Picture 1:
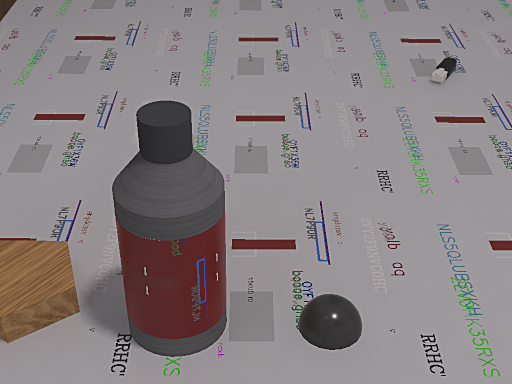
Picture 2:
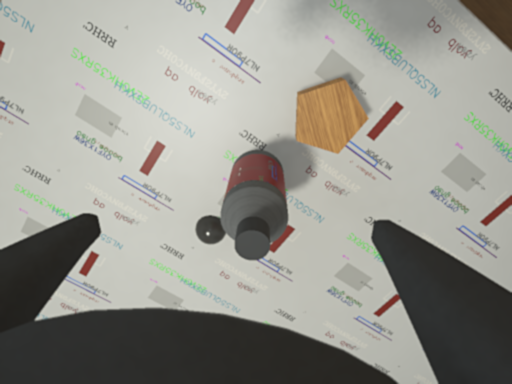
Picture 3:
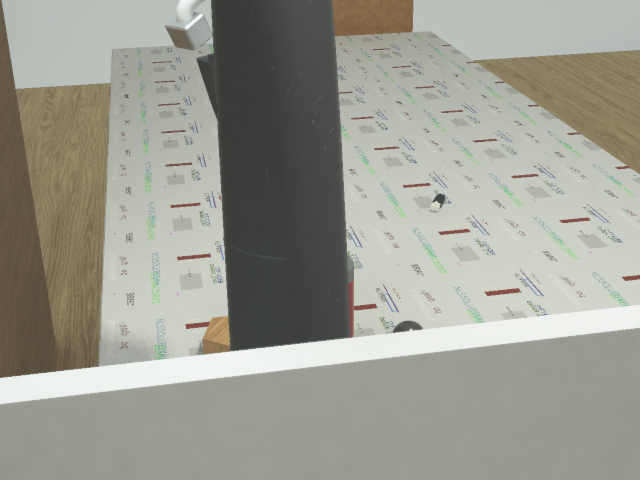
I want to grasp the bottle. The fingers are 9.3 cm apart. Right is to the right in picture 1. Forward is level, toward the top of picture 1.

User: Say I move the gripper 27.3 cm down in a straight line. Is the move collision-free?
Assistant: No.
